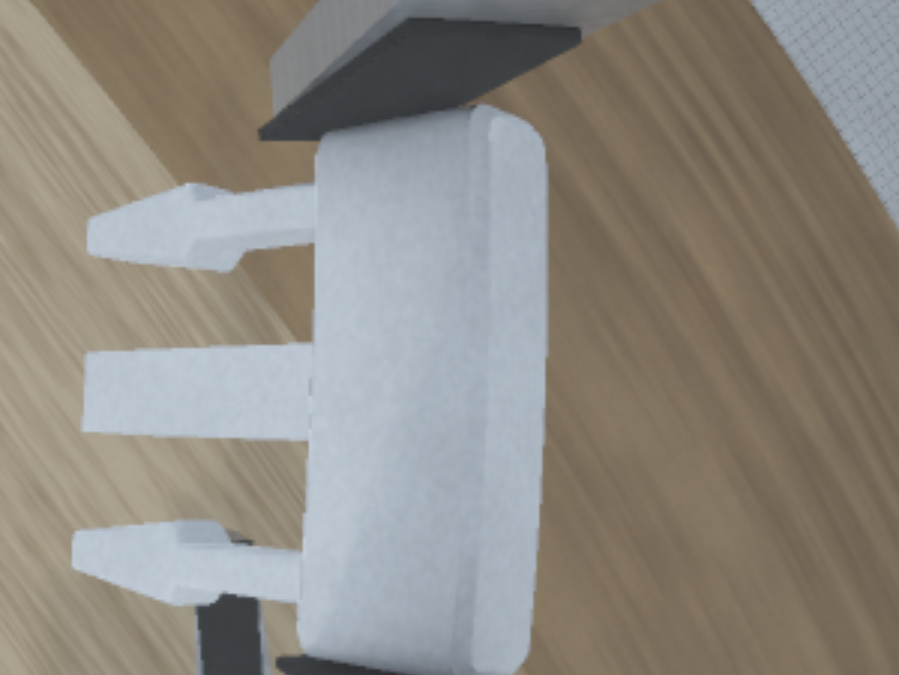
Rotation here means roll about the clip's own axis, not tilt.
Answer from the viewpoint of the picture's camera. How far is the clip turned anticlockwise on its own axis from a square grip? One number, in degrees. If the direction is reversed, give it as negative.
-5

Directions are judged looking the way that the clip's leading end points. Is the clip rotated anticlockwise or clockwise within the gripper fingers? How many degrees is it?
clockwise, 5°

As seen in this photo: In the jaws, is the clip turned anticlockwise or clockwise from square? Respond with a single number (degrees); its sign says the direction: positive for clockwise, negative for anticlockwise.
+5
